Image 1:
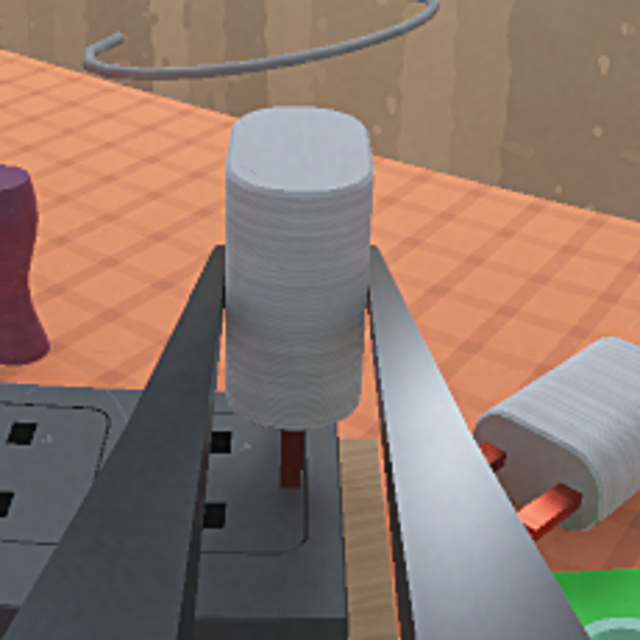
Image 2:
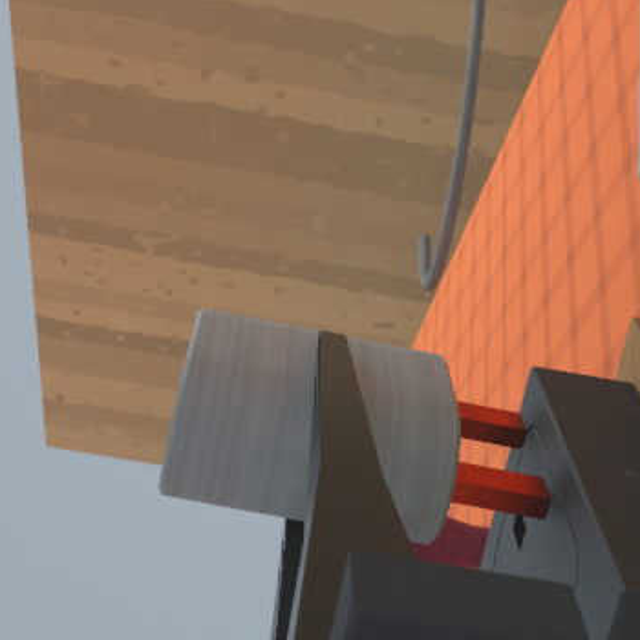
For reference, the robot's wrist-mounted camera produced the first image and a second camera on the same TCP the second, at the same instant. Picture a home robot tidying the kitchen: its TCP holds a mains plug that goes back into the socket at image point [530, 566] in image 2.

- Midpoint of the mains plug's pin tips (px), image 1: (291, 444)
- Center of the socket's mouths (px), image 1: (214, 477)
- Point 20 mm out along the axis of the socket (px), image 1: (210, 392)
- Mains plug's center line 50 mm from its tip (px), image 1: (297, 216)
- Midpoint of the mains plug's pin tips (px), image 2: (533, 463)
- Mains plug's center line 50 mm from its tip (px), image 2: (255, 409)
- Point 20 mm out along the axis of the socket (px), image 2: (416, 548)
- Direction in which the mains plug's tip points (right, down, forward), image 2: [0.98, 0.21, 0.06]
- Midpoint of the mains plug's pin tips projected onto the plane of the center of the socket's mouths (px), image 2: (539, 464)
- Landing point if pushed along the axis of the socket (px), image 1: (291, 448)
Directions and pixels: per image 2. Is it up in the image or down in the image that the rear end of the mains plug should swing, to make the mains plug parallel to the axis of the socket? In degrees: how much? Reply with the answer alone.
Down, 1°
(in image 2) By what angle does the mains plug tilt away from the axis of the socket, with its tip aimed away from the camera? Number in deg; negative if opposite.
1
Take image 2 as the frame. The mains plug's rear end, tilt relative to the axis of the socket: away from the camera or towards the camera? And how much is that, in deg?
Towards, 1°
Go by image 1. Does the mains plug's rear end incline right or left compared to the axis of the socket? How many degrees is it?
Right, 1°
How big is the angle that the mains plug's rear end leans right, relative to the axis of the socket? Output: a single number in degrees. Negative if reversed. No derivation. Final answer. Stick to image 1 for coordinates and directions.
1
